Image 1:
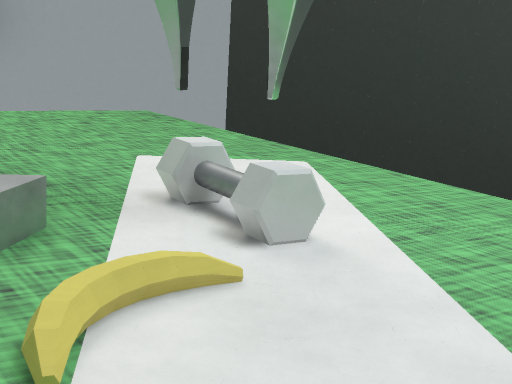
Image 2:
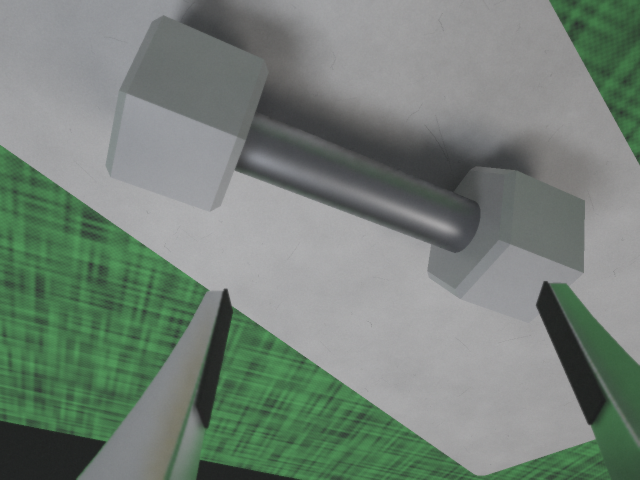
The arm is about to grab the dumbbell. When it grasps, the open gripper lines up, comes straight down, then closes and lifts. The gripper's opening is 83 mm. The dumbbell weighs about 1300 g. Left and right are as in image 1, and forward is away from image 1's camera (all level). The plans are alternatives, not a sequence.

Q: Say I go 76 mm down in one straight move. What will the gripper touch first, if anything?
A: The dumbbell

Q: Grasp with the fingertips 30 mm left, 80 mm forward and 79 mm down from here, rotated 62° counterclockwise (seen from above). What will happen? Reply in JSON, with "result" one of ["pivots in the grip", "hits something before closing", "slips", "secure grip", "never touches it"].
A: {"result": "pivots in the grip"}

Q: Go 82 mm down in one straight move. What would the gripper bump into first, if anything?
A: The dumbbell

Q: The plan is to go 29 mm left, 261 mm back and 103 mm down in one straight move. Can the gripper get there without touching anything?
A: No
